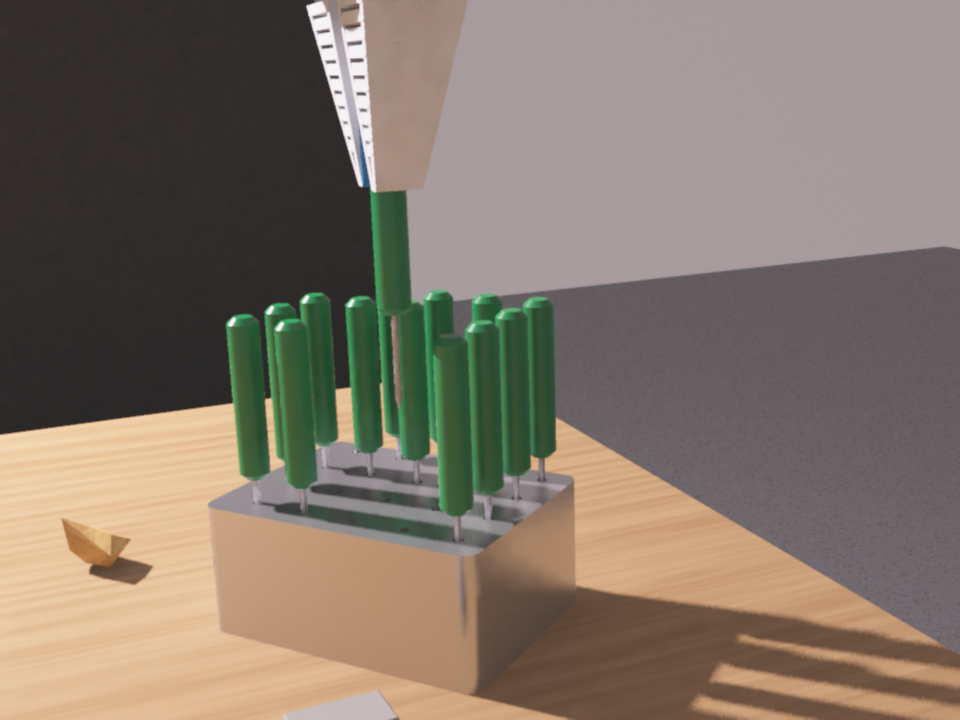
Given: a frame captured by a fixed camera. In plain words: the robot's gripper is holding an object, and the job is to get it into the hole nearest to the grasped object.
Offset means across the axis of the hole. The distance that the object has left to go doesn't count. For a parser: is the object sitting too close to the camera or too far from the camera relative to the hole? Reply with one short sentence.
It is too close to the camera.
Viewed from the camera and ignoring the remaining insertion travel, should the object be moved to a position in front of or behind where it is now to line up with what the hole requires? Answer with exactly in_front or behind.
behind
